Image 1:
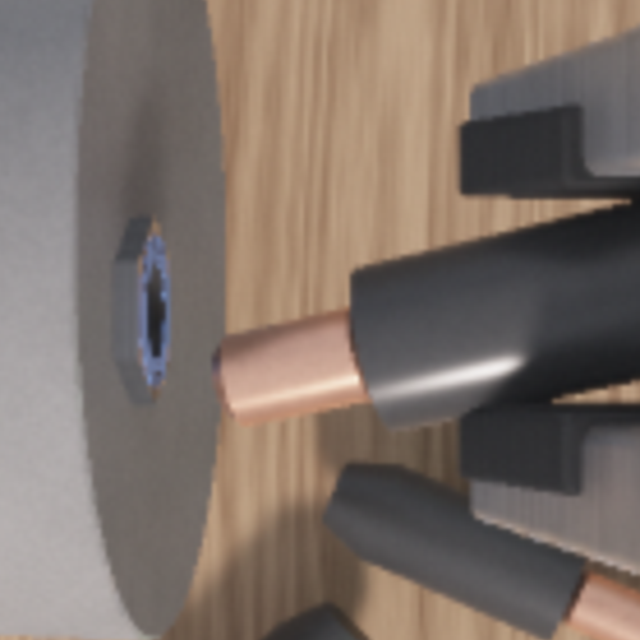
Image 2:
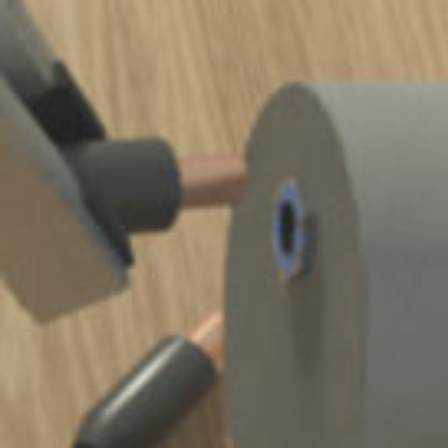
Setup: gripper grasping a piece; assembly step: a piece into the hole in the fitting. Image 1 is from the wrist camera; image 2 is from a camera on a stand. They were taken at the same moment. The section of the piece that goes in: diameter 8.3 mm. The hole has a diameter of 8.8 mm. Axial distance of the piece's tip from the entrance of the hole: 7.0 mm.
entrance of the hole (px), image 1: [155, 310]
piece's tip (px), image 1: [223, 383]
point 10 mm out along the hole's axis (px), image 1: [264, 310]
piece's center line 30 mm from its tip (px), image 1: [563, 307]
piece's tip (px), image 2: [240, 178]
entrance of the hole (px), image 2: [287, 228]
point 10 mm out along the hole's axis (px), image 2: [223, 228]
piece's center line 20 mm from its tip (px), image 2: [123, 187]
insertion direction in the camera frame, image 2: [1.00, 0.00, 0.08]
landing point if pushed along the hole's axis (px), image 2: [285, 179]
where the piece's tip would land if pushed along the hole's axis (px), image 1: [146, 383]
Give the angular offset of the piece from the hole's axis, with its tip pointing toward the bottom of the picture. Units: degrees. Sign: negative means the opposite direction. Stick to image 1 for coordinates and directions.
13
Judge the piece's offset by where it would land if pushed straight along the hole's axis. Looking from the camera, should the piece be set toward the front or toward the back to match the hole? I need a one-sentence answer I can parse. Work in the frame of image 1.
It should be set toward the back.
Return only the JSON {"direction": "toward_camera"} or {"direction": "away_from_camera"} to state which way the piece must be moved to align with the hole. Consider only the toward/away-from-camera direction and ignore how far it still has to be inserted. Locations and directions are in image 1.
{"direction": "away_from_camera"}
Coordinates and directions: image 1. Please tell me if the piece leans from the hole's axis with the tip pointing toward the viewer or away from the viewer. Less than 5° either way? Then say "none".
away
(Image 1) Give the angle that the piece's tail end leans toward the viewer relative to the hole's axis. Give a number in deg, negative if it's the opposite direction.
7
